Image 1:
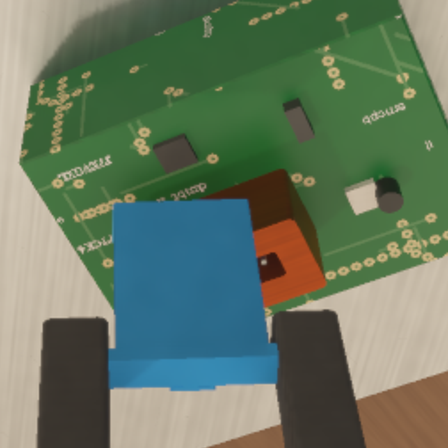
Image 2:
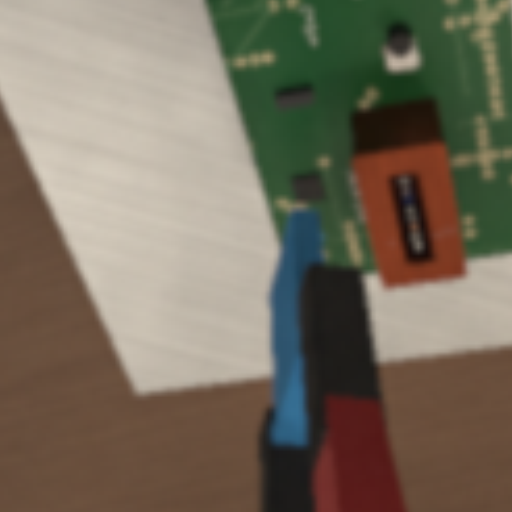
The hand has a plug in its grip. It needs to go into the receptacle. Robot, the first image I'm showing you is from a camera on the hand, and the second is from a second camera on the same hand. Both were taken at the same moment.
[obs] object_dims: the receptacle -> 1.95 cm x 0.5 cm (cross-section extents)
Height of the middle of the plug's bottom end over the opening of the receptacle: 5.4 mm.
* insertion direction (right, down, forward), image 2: [0.04, -0.59, 0.81]
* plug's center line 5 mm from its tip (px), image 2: (294, 274)
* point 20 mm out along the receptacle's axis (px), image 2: (421, 309)
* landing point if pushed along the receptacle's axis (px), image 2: (293, 231)
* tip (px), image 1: (180, 211)
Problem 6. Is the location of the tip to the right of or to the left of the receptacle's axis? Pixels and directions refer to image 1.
left
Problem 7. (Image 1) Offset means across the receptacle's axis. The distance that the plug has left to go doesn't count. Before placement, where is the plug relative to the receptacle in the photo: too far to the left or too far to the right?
It's too far to the left.
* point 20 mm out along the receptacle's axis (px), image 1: (229, 379)
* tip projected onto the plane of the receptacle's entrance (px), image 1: (179, 188)
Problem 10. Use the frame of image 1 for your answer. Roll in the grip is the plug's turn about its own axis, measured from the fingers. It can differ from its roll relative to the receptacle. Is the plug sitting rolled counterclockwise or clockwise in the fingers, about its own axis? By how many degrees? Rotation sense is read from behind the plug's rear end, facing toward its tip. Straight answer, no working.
0 deg
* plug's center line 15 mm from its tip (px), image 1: (186, 287)
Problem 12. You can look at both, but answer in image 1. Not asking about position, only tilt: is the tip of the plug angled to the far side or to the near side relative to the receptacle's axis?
near side
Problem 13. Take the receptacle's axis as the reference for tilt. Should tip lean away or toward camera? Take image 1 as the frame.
away
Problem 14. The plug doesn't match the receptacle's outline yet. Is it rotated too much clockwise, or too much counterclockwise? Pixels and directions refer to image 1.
It's rotated too much clockwise.
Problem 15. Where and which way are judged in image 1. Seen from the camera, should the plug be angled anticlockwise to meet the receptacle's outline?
Yes
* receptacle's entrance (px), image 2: (412, 220)
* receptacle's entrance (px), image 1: (222, 283)
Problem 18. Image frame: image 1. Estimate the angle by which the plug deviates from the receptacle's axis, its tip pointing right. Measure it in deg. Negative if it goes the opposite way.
-1
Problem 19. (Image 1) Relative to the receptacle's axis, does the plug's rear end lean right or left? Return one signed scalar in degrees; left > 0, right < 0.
-1
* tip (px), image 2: (293, 253)
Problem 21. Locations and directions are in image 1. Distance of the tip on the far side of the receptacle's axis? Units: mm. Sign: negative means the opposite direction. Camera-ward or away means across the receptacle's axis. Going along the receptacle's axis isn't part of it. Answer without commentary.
-18.5
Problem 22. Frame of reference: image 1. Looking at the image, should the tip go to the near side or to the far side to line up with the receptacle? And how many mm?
18.5 mm to the far side
